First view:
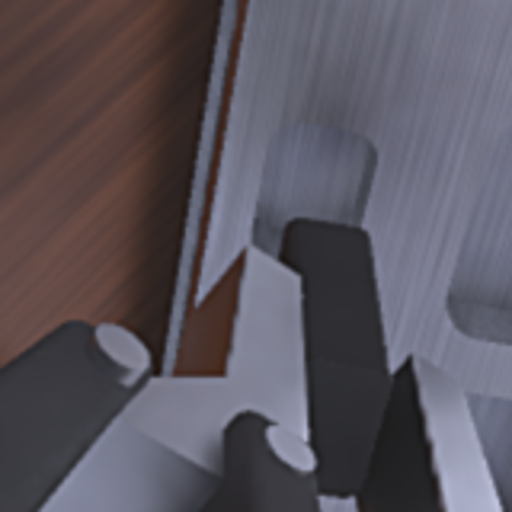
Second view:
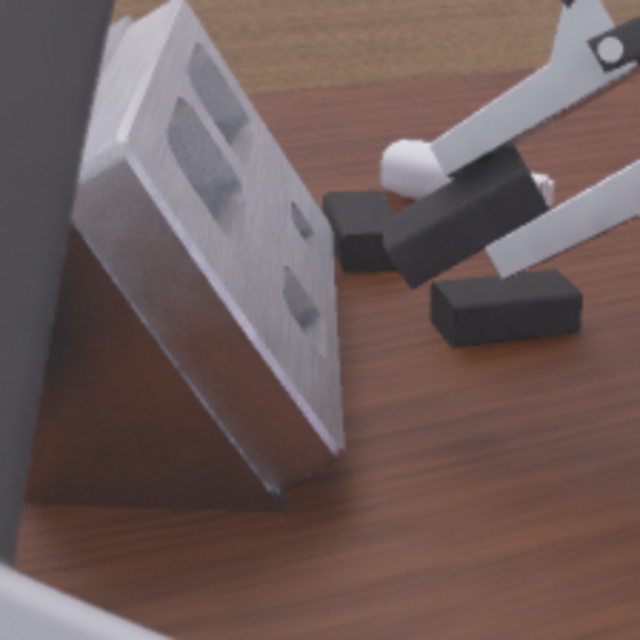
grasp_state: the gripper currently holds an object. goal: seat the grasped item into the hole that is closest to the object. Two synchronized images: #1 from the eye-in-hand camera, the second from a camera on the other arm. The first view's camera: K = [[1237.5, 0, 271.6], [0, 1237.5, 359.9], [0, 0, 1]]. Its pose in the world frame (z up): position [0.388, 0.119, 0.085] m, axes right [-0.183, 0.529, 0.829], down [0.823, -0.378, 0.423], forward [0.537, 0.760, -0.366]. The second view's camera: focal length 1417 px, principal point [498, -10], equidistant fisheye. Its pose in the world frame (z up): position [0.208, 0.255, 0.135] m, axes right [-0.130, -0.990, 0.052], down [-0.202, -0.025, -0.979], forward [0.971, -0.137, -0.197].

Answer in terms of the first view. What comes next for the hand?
It's lined up and straight, so guide it straight in.

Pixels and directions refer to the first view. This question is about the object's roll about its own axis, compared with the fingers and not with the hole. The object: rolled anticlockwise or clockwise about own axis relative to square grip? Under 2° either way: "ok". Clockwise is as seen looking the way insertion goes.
anticlockwise
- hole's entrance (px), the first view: [312, 199]
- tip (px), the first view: [316, 282]
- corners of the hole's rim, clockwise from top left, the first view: [273, 118], [384, 137], [349, 274], [245, 257]
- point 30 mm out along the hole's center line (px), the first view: [320, 315]
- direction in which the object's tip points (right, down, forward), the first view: [0.00, -0.55, 0.84]
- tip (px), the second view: [396, 255]
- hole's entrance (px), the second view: [304, 309]
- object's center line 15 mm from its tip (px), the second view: [464, 216]
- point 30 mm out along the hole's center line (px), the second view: [438, 233]
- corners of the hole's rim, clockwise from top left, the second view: [284, 259], [323, 316], [324, 362], [283, 302]
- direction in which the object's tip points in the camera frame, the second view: [-0.86, 0.50, -0.01]
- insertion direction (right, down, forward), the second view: [-0.86, 0.50, -0.01]
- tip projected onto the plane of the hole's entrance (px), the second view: [303, 307]
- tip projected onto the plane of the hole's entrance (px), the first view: [311, 205]
